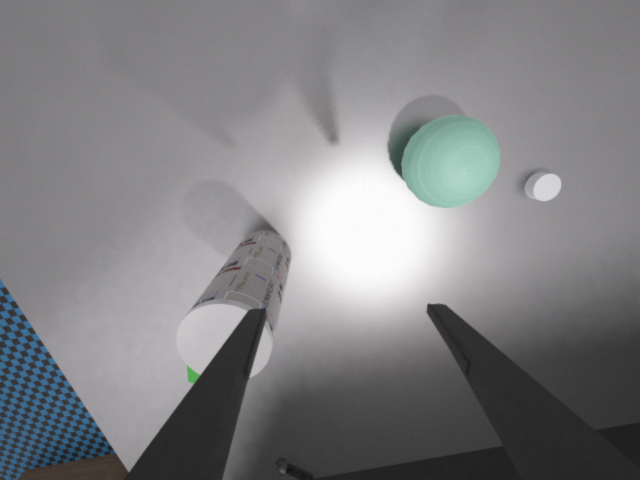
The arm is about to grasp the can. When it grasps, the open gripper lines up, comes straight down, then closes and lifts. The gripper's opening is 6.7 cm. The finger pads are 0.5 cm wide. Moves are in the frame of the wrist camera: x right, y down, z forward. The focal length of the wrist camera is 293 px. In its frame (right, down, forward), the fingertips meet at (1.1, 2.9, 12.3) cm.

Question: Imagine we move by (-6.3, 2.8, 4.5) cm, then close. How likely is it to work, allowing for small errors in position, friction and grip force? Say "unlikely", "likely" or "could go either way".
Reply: likely

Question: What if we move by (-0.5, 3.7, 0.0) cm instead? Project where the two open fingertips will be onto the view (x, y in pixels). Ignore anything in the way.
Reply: (254, 401) and (414, 396)

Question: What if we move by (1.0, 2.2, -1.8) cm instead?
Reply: (285, 385) and (473, 380)

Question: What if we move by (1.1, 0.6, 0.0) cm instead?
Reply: (291, 326) and (451, 322)
